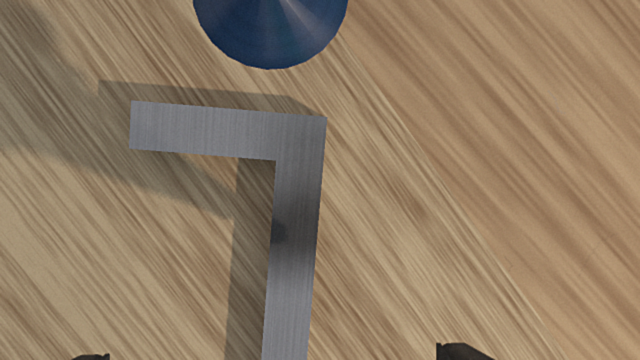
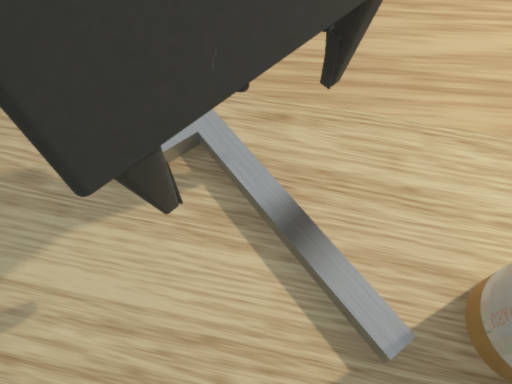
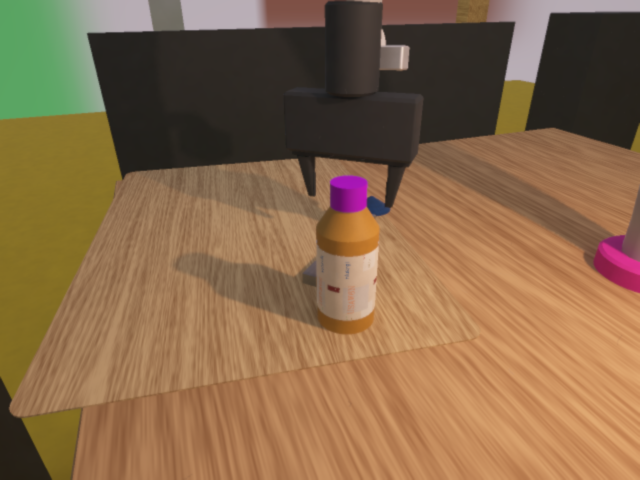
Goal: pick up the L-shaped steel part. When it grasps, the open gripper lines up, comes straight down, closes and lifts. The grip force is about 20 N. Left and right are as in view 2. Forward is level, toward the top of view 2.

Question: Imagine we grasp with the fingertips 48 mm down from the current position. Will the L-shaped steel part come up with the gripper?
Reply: Yes.
